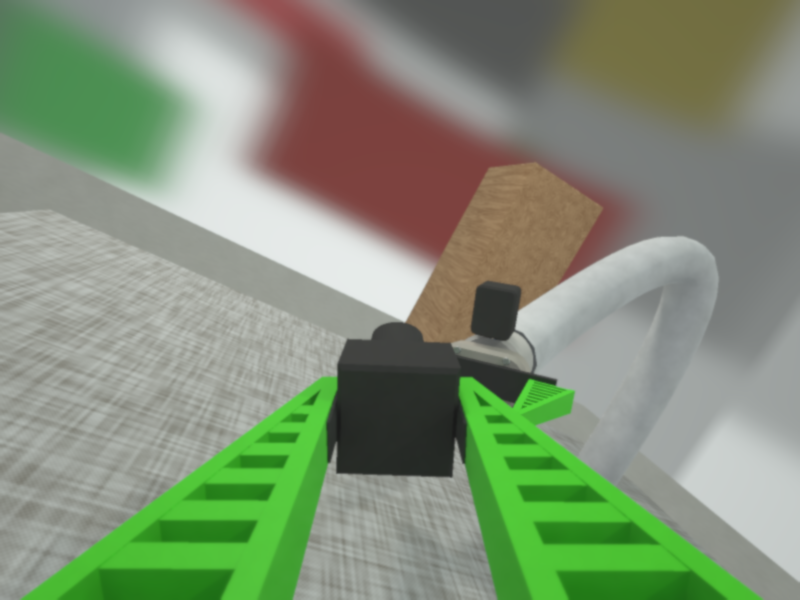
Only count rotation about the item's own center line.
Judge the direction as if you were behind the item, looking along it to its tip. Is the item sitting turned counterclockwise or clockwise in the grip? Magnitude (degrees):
Clockwise, 2 deg

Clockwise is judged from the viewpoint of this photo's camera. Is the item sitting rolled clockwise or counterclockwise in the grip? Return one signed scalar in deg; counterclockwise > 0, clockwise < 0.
-2

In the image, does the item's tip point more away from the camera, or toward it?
Away
